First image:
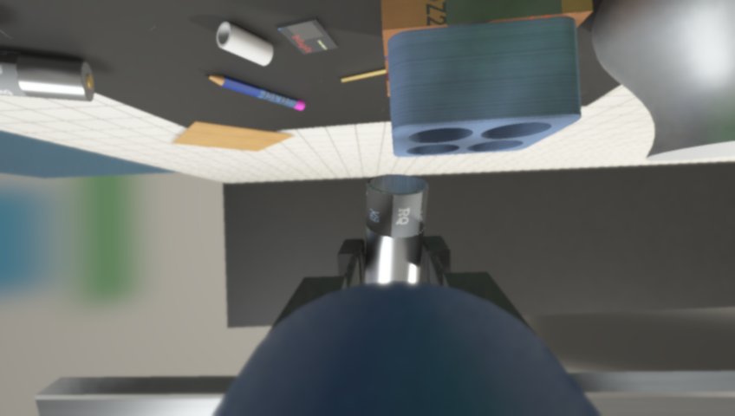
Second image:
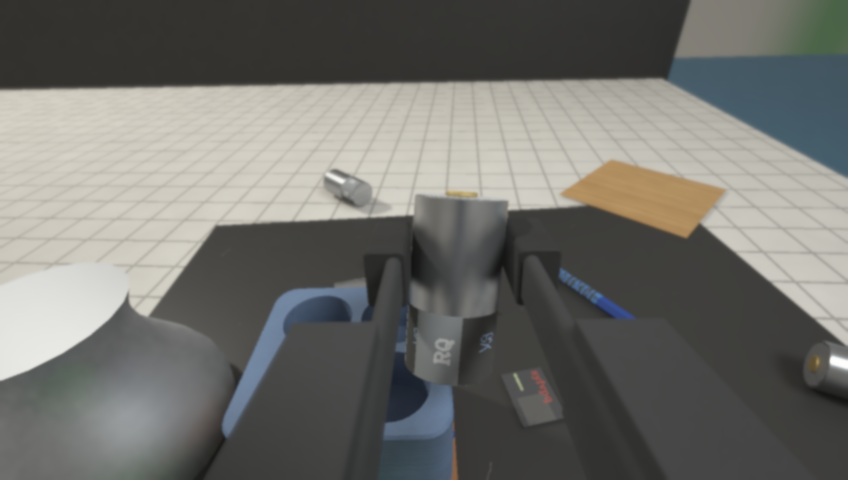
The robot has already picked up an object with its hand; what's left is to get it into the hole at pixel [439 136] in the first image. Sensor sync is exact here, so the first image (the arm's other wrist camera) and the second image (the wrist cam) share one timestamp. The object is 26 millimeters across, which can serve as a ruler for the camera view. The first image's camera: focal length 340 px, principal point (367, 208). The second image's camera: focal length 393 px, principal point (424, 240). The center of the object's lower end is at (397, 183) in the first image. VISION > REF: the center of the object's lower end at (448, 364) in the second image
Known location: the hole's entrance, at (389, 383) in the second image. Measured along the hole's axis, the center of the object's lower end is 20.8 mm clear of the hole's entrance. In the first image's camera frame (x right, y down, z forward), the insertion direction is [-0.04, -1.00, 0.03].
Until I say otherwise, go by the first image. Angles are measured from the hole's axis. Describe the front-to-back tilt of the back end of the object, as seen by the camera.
Leaning away from the camera

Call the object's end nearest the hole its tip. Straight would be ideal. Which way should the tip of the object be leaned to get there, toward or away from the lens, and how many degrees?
Away from the lens, 25°

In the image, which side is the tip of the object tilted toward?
Right

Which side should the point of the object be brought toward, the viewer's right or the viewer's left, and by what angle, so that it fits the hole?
The viewer's left, 7°

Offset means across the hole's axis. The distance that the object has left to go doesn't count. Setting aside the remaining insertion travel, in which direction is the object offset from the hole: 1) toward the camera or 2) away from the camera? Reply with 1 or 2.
1

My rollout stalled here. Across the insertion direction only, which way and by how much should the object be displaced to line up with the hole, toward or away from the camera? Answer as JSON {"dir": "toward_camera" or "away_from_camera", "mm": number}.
{"dir": "away_from_camera", "mm": 9.9}
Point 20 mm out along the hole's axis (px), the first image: (442, 180)
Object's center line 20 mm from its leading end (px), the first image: (395, 225)
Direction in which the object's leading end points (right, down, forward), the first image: [0.02, -0.91, -0.41]
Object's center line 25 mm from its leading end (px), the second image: (454, 283)
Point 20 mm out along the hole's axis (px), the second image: (384, 345)
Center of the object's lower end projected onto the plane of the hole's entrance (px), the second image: (448, 405)
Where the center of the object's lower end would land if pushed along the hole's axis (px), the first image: (395, 134)

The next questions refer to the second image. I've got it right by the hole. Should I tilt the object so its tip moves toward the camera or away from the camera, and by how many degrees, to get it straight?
Tip away from the camera, 25°

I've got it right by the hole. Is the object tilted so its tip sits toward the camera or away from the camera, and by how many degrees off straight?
Tip toward the camera, 25°
